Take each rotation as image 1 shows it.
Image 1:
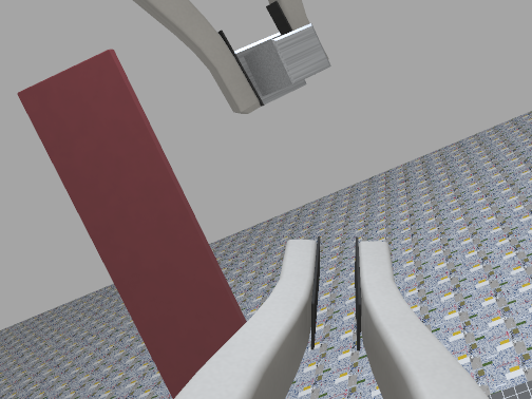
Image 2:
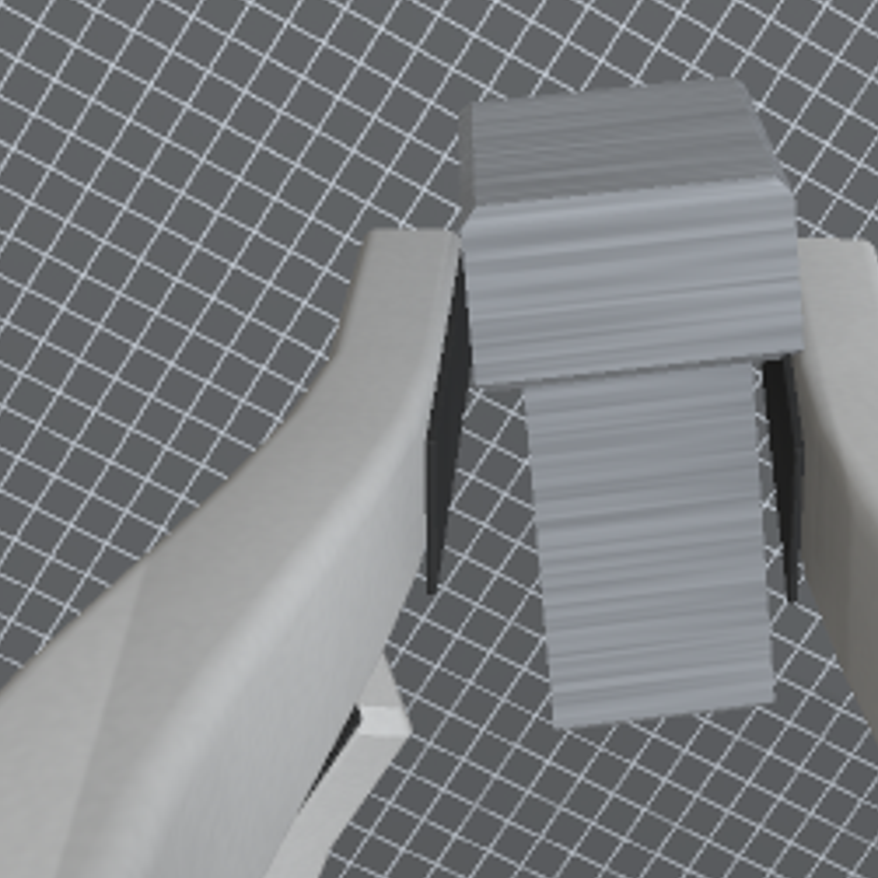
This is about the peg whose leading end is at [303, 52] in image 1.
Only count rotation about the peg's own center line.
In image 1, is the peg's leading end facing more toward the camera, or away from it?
toward
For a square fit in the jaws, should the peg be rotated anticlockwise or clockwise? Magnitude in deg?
anticlockwise, 5.6 deg
